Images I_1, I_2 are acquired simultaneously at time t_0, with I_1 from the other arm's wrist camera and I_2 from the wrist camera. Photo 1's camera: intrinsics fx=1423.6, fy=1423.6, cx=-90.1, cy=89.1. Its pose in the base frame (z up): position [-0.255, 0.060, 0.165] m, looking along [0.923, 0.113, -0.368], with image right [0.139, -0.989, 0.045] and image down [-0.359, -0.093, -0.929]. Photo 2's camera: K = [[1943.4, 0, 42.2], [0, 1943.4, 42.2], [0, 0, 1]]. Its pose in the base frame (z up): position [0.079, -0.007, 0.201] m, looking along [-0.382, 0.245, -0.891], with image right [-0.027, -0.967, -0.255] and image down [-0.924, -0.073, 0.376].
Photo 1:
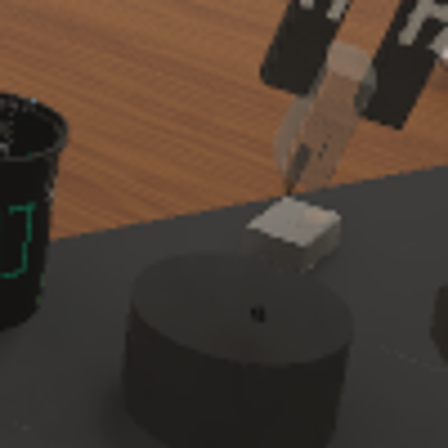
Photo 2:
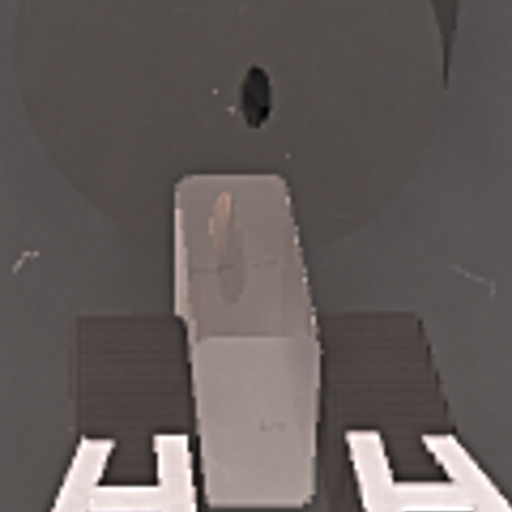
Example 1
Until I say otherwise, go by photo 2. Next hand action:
Swing the grasped object's back end 15° to the left, pivoting on its leading end. Shift the grasped object 1.3 mm to the left and 1.0 mm further from the camera. Then slide it straight in.

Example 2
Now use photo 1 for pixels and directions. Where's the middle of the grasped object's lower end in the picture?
[287, 187]

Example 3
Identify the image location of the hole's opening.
[259, 314]

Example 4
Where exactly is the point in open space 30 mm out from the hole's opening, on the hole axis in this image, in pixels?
[280, 176]

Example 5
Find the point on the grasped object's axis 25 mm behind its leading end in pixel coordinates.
[342, 75]

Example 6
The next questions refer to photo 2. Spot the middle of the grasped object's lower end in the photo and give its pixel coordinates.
[224, 220]

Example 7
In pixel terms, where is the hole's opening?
[255, 97]

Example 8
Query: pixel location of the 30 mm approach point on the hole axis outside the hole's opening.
[201, 236]

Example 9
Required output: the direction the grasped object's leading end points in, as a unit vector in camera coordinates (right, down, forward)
[0.00, -0.45, 0.89]

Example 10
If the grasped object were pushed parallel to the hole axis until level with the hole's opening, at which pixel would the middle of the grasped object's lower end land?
[271, 94]

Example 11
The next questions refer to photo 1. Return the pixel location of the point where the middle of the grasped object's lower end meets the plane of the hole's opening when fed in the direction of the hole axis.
[267, 313]
